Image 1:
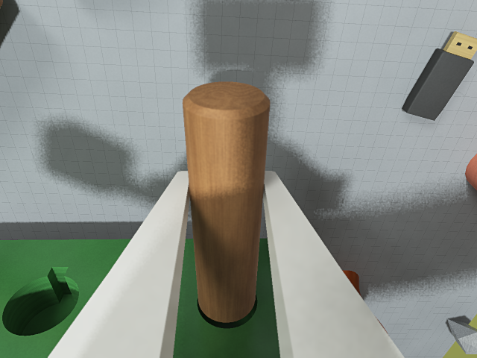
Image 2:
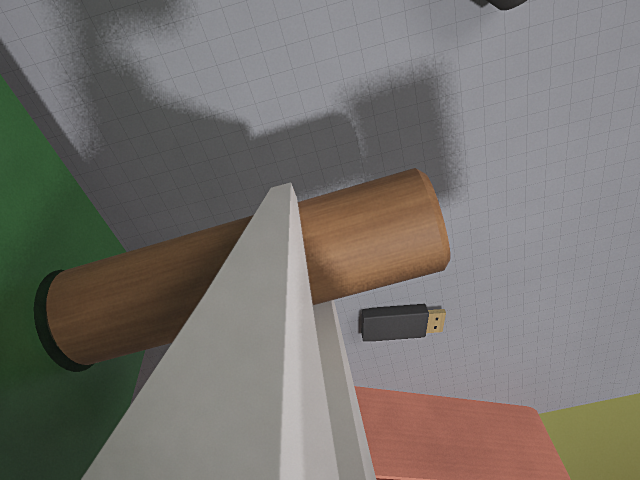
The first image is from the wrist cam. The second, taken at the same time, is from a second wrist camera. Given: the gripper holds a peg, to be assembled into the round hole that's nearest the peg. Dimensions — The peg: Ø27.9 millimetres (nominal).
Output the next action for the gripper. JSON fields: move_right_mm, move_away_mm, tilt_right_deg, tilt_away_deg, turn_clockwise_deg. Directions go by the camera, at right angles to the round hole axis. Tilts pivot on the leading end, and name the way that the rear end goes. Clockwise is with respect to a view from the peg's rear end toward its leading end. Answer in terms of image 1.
{"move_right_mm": 0.3, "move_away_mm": -0.1, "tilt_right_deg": 0, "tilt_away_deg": 0, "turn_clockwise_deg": 0}

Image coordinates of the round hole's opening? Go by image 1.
(227, 300)

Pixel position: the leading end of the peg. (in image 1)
(226, 298)

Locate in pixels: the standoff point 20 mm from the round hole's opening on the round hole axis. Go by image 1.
(227, 273)

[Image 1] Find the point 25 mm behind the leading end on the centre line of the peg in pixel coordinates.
(226, 264)

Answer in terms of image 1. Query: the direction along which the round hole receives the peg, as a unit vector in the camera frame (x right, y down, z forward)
[-0.02, 0.82, 0.58]

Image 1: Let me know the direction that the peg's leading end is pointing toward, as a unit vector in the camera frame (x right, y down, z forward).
[-0.02, 0.82, 0.58]

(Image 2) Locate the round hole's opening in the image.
(72, 319)

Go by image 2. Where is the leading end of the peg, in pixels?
(75, 317)

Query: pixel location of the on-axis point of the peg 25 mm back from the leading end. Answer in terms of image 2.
(155, 295)

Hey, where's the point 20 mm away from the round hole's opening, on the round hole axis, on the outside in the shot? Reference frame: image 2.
(136, 302)

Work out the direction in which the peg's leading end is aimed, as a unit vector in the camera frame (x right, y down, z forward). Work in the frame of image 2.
[-0.96, 0.27, 0.11]

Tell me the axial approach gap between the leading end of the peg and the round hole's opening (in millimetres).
1

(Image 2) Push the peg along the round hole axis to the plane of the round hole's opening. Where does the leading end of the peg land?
(72, 318)

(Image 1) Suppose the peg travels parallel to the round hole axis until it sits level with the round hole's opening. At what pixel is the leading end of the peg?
(226, 300)
